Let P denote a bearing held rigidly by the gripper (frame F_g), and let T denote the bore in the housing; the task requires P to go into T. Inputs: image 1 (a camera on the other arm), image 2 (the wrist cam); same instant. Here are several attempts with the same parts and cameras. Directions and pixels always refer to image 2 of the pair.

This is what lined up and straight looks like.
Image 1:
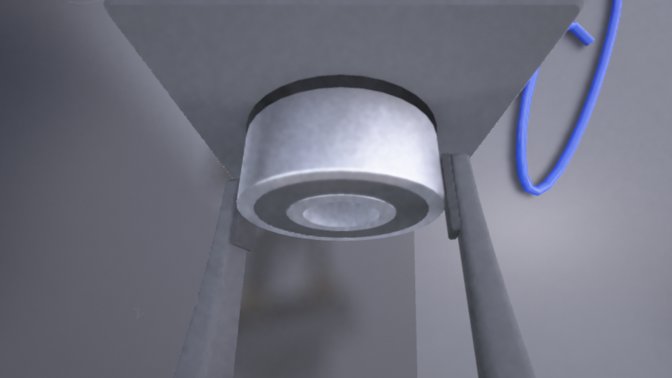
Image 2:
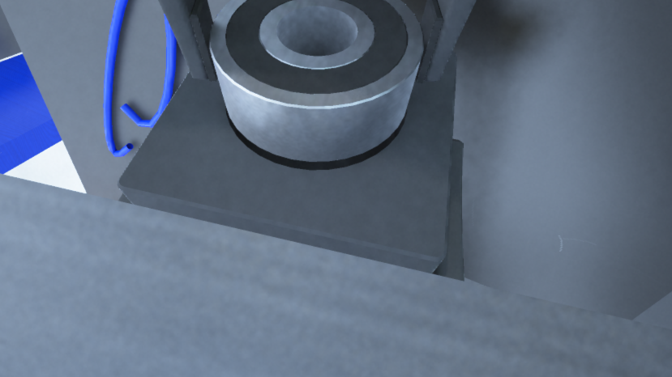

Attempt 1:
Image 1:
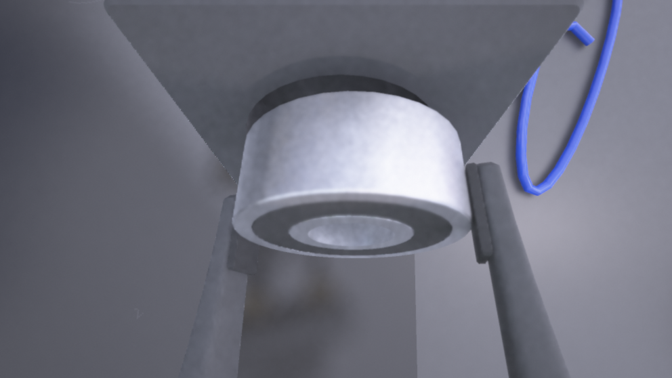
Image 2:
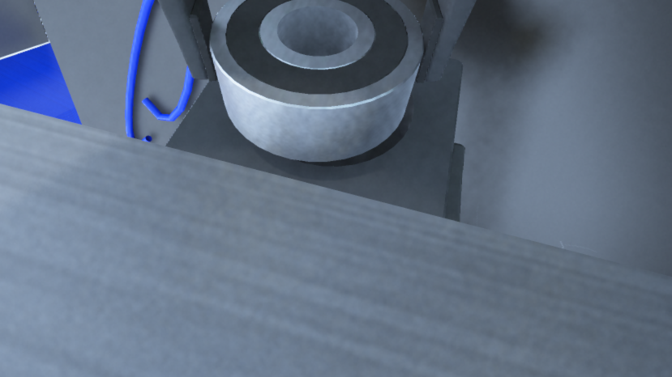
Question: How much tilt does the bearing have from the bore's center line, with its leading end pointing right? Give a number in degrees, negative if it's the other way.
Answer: -1
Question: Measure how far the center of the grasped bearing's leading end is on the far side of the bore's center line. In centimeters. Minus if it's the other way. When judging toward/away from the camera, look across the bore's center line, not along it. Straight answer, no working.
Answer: -0.52
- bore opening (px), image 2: (330, 98)

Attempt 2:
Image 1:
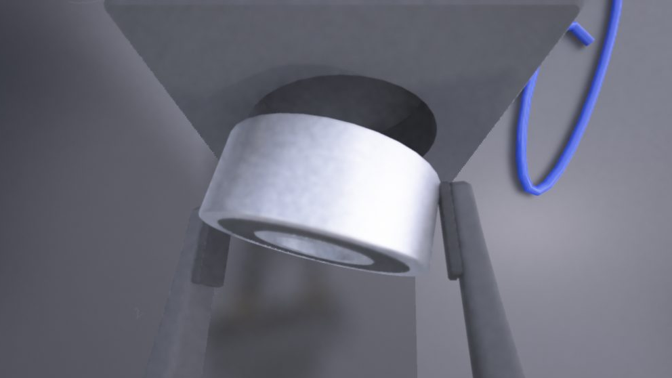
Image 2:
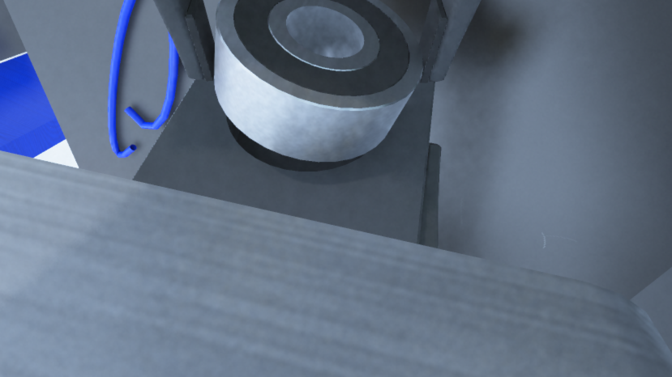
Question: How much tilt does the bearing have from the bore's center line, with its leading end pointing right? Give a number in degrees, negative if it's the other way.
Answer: -14
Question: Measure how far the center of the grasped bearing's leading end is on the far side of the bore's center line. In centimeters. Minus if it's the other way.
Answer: -0.54
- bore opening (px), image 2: (308, 104)

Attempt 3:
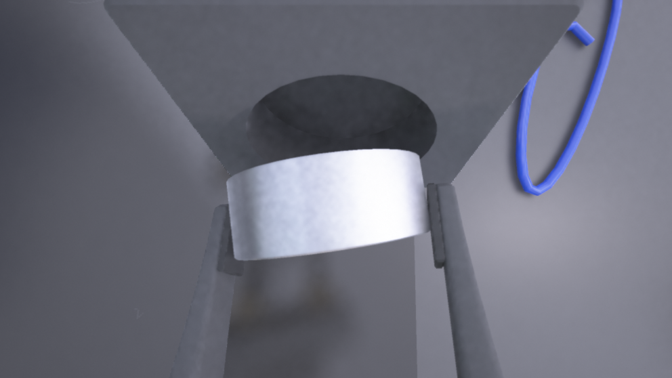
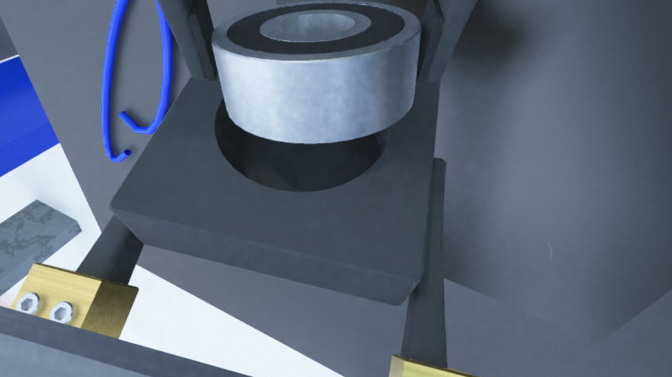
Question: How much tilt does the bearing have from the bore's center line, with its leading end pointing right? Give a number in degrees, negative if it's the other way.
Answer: +3
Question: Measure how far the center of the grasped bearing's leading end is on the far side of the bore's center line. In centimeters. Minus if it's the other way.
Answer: +0.02
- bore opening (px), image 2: (303, 117)
